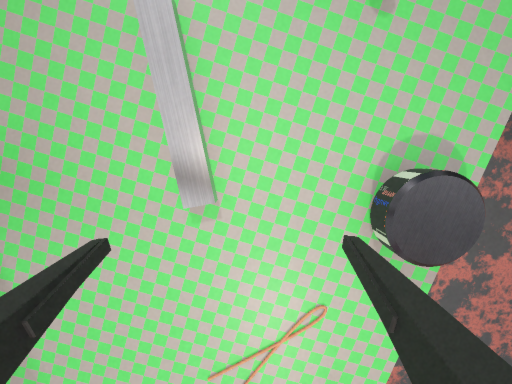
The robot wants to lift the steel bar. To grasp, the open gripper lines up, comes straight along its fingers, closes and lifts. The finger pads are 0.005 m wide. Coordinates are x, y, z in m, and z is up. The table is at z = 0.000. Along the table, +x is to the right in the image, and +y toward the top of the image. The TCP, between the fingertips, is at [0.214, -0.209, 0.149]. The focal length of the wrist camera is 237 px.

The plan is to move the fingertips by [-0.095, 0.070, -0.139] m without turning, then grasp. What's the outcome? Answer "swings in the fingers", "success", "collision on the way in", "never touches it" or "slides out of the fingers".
collision on the way in

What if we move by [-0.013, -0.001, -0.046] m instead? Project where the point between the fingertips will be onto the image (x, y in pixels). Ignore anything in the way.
[212, 212]

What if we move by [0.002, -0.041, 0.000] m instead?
[234, 347]
